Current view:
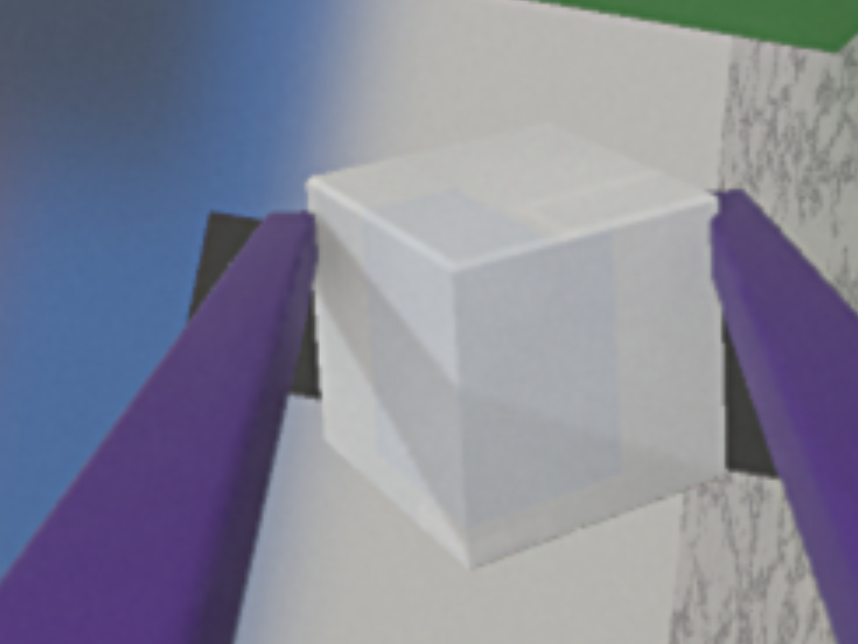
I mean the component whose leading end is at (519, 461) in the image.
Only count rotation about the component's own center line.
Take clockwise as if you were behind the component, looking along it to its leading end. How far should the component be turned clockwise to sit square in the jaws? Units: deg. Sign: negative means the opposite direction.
30.8
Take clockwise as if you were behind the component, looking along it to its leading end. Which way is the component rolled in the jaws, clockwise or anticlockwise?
anticlockwise
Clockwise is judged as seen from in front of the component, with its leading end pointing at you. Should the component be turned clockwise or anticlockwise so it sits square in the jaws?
anticlockwise
